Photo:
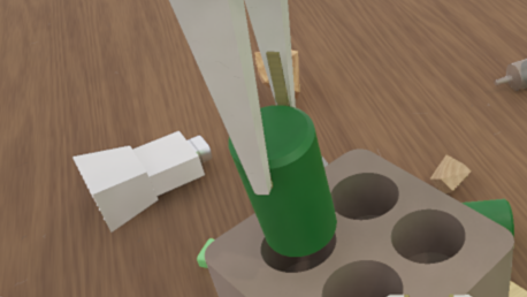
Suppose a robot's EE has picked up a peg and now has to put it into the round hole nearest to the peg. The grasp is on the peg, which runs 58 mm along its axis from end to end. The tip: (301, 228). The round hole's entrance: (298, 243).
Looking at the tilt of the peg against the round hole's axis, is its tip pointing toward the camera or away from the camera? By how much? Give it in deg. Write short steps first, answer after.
If it were straight, the peg would be seen about 46° from end-on
It's seen about 36° from end-on
Its upper end leans 46 - 36 = 10° toward the camera, so its tip points away from the camera
=> Away, 10 deg
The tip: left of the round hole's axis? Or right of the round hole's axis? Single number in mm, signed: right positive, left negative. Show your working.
Tip at (301, 228), round hole at (298, 243)
Gap along the axis ≈ 8.5 mm
Pushed straight in, it lands at (304, 242)
Its miss has a component of 6.1 px right
Scale that way ≈ 2.48 px/mm
Offset = 6.1 / 2.48 = 2.5 mm
=> 2.5
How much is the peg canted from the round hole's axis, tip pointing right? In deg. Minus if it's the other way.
3
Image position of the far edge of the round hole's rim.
(293, 218)
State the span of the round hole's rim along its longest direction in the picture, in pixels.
77 px
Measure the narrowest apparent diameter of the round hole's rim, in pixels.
54 px
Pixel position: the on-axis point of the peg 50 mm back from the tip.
(275, 147)
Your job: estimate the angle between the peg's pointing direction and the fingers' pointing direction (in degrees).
10 deg
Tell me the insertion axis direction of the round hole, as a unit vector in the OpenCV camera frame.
[0.03, 0.77, 0.63]
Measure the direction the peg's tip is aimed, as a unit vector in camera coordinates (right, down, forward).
[0.03, 0.65, 0.76]
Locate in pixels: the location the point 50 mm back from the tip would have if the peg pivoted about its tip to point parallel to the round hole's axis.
(280, 129)
